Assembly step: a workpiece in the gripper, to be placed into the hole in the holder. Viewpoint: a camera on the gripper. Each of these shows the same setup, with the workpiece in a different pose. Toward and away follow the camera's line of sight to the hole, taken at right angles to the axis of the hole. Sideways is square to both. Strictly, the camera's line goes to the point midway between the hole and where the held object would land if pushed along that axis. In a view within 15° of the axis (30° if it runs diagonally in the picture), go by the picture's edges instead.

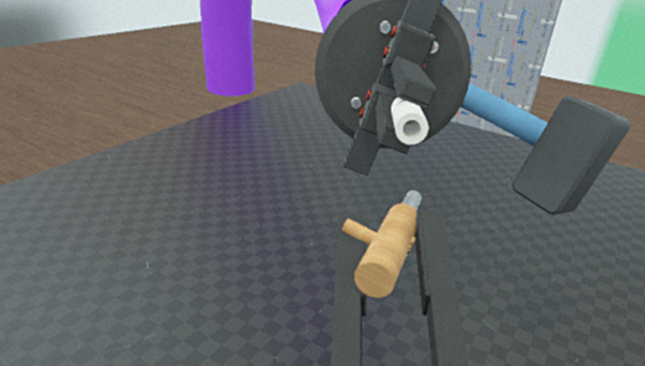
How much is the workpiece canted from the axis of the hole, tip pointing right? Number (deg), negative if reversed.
15

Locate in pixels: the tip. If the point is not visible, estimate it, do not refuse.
(414, 196)

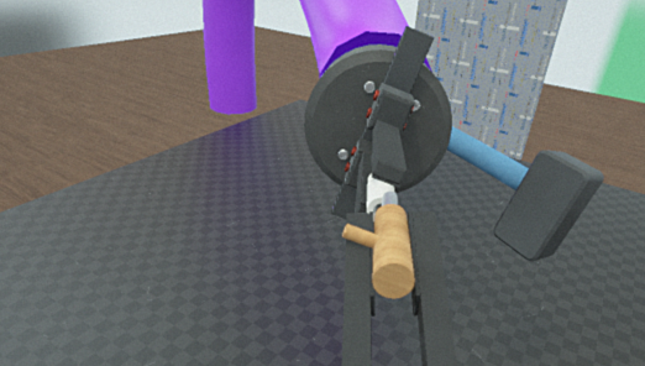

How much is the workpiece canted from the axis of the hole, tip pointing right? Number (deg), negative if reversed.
1

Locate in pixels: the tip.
(389, 197)

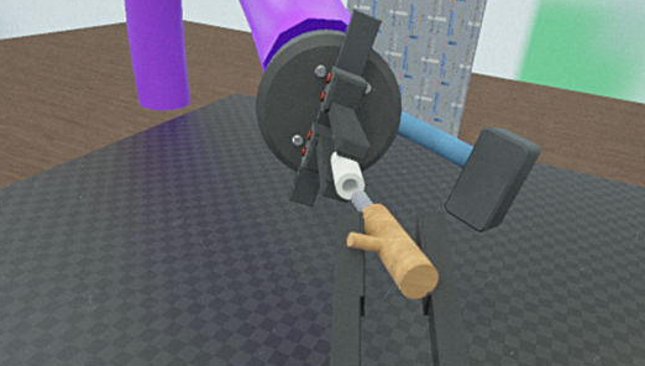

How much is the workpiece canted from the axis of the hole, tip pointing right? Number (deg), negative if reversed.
-10

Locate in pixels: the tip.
(357, 196)

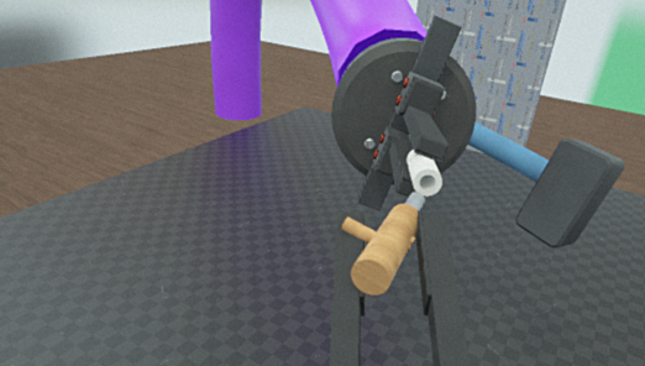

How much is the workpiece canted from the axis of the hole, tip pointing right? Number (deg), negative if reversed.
18

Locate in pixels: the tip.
(417, 198)

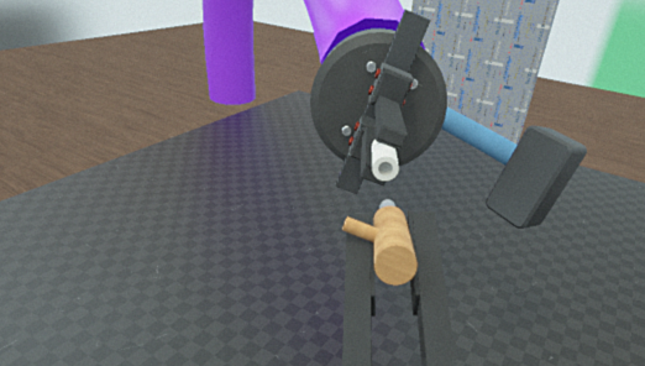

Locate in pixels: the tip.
(387, 206)

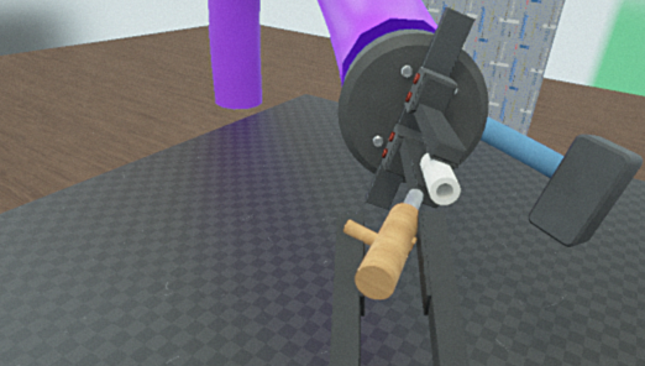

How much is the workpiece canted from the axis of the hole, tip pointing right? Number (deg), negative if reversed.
16

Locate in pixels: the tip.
(416, 194)

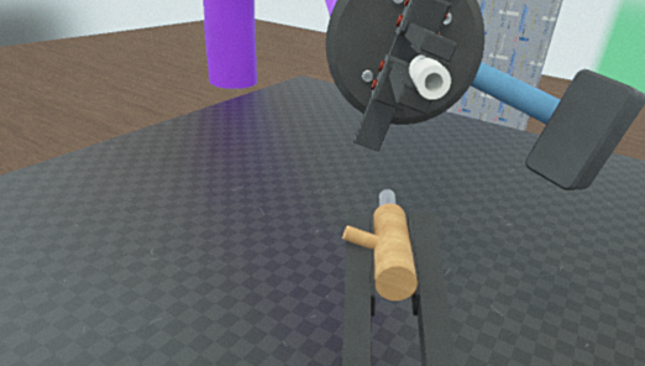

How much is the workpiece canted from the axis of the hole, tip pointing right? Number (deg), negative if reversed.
0

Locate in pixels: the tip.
(387, 195)
